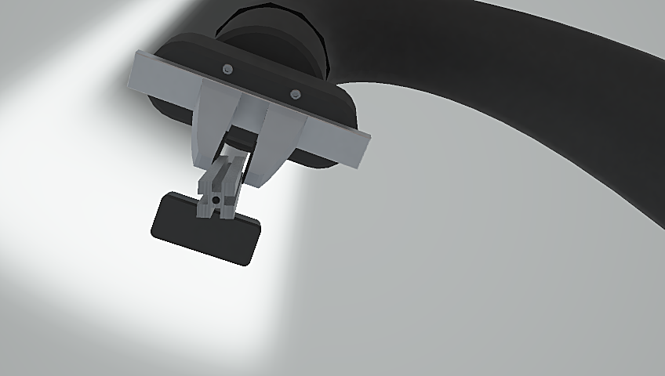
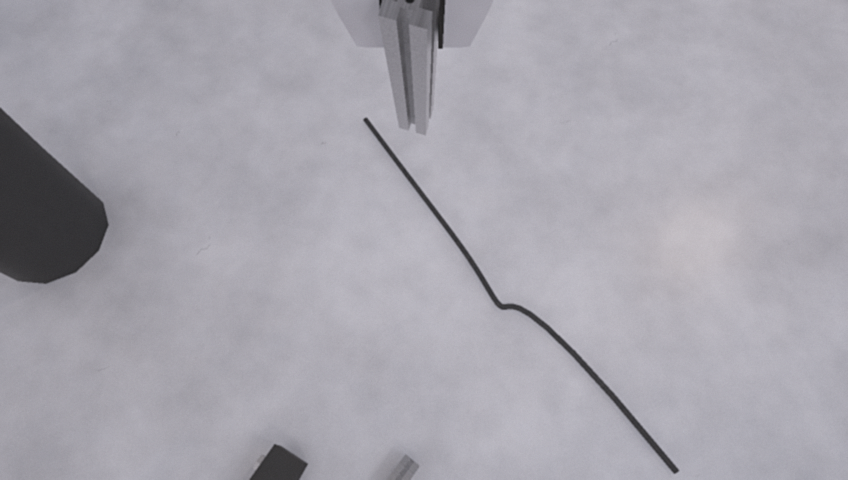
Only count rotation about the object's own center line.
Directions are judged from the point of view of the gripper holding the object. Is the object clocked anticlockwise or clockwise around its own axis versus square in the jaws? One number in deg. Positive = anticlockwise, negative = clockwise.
-16
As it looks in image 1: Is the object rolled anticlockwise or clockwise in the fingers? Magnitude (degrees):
Anticlockwise, 16 degrees
